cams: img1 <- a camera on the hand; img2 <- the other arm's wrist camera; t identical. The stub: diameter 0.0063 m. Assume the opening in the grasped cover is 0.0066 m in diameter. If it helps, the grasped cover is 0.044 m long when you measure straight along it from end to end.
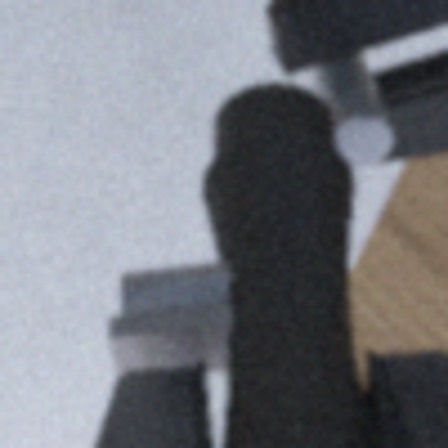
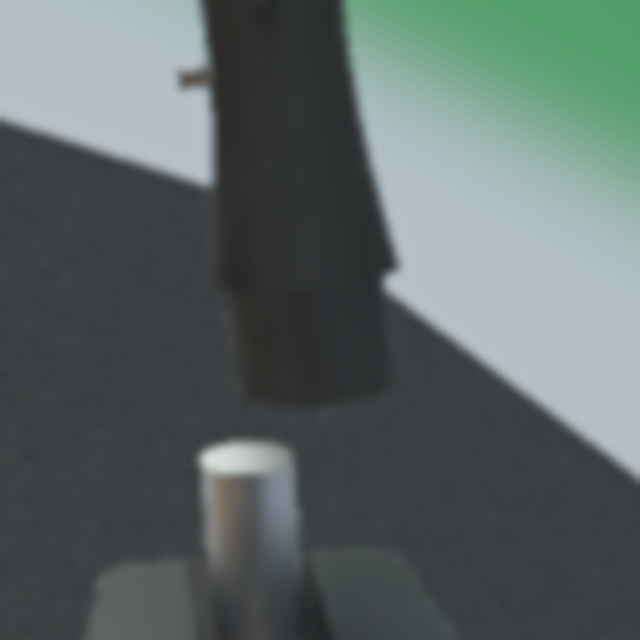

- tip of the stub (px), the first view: (361, 143)

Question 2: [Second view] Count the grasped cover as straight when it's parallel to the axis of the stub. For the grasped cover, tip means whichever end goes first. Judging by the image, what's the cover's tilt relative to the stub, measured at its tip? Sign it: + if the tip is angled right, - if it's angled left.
3.2°

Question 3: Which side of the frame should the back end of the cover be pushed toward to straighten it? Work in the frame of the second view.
Right
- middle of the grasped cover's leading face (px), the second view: (316, 391)

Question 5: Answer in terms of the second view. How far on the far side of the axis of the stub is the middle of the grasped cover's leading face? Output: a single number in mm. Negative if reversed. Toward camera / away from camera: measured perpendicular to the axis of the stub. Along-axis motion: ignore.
9

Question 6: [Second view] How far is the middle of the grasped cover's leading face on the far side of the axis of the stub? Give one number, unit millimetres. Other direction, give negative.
9
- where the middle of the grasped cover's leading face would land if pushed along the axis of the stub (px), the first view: (270, 114)

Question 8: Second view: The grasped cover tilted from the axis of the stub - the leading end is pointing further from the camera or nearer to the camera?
nearer

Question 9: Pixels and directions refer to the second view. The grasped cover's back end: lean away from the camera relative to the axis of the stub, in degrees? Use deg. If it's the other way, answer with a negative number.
6.2
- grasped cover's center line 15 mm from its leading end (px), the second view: (293, 188)
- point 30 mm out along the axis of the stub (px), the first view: (431, 364)
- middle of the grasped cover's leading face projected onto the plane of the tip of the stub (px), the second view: (318, 416)
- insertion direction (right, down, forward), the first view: [-0.09, -0.51, 0.86]
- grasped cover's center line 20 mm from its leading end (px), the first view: (285, 280)
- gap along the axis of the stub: 2 mm
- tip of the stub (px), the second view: (247, 457)
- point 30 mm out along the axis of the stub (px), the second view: (221, 29)
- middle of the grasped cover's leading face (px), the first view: (273, 126)

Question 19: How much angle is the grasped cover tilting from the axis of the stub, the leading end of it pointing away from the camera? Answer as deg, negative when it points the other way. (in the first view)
-2.2

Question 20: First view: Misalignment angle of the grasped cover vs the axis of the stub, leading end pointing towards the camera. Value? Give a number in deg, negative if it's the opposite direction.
2.2

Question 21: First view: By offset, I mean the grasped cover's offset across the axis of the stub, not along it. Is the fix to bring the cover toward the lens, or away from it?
Away from the lens, 6 mm.

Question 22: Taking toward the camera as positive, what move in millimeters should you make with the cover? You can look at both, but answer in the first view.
-6 mm

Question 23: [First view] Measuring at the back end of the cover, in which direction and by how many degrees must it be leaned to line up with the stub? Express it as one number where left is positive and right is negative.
-6.6°

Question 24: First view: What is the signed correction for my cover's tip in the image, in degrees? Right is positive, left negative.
-6.6°
